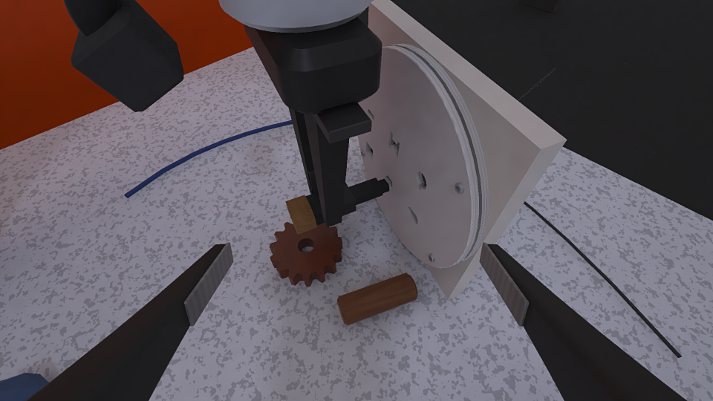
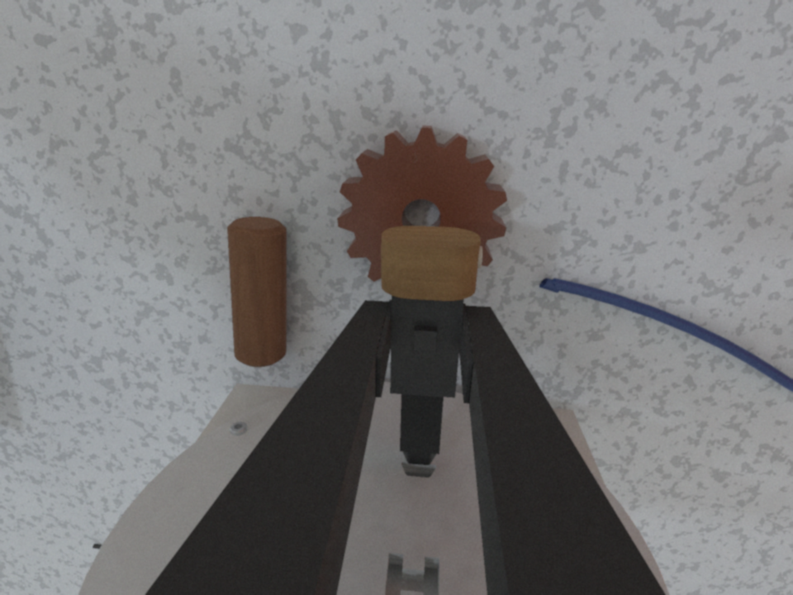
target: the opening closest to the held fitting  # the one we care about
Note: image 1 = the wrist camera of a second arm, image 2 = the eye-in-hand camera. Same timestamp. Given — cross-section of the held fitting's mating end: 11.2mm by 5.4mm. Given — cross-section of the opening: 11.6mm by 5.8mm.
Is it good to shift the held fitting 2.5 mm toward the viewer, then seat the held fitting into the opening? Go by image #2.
Yes. It's already straight, so go ahead.
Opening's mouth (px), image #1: [389, 180]
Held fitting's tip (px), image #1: [386, 183]
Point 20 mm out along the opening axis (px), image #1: [365, 188]
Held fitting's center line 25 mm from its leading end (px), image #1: [356, 194]
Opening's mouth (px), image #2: [418, 469]
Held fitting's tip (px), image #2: [419, 458]
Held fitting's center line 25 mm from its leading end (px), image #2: [422, 395]
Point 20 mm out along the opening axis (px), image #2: [422, 420]
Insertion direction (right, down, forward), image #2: [-0.03, 0.91, 0.41]
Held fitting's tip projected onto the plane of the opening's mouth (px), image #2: [418, 464]
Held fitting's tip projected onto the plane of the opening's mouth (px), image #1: [389, 182]
